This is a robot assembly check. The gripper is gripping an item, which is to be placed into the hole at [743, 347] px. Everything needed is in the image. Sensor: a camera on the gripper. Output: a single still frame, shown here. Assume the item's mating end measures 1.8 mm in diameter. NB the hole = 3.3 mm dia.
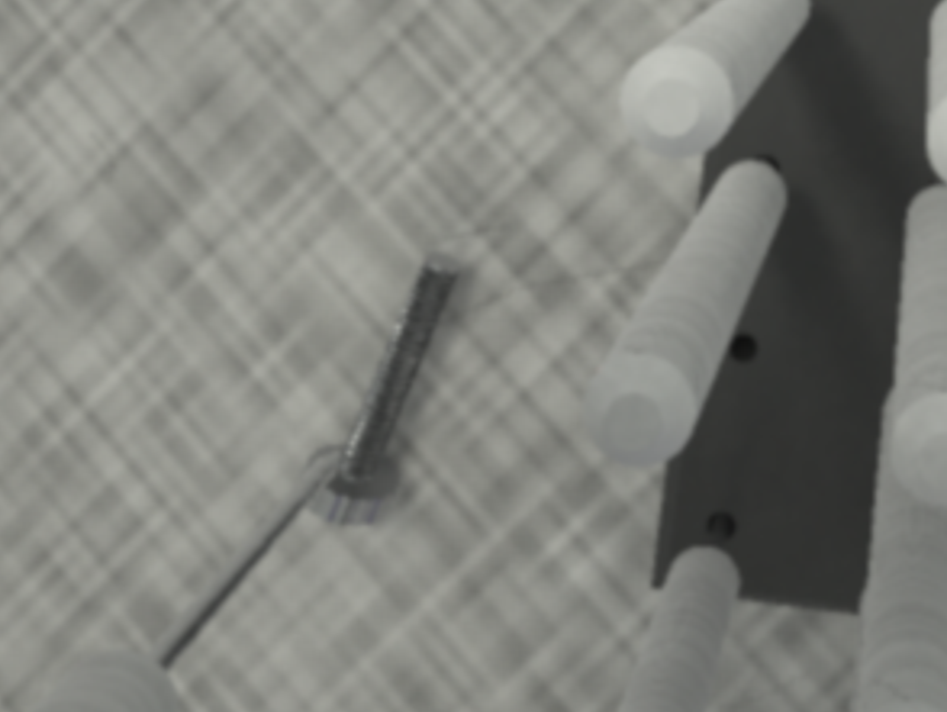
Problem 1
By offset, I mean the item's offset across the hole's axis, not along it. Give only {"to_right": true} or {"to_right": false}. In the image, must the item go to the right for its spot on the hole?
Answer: {"to_right": true}
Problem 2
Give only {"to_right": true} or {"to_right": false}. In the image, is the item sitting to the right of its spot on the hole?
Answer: {"to_right": false}
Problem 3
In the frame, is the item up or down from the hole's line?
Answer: It's up from the line in the frame.
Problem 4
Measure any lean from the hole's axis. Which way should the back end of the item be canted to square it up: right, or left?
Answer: It should be canted left.
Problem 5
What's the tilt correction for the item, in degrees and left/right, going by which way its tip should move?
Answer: 3° right
